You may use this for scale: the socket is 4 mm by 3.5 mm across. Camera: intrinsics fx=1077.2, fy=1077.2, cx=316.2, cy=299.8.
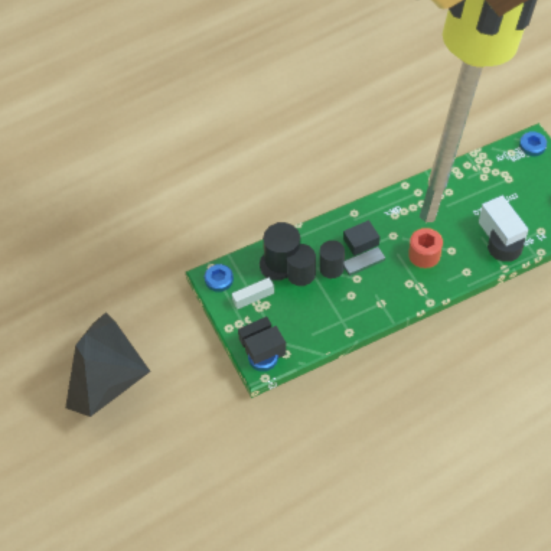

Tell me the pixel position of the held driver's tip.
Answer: (427, 216)

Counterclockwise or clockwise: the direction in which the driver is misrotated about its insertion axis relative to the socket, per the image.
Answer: clockwise

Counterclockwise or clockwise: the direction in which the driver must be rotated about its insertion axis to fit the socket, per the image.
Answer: counterclockwise

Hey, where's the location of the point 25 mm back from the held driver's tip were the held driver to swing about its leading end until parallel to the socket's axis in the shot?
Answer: (439, 135)

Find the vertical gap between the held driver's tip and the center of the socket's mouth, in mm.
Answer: 11

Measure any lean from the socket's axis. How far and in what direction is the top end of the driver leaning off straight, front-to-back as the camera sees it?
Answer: 4° away from the camera

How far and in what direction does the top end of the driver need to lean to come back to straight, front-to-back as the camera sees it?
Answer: 4° toward the camera

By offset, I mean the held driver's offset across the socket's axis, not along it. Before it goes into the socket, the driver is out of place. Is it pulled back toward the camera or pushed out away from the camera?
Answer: Pulled back

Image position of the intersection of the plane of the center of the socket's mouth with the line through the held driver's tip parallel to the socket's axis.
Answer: (423, 246)

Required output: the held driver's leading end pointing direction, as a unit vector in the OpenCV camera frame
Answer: [-0.10, 0.56, 0.82]

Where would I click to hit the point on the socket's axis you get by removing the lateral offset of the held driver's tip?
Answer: (431, 210)

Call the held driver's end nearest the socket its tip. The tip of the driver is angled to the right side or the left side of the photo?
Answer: It is angled to the left side.

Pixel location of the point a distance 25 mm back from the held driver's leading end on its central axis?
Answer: (453, 130)

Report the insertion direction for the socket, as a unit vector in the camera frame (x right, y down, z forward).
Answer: [0.00, 0.52, 0.85]

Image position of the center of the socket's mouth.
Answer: (426, 240)
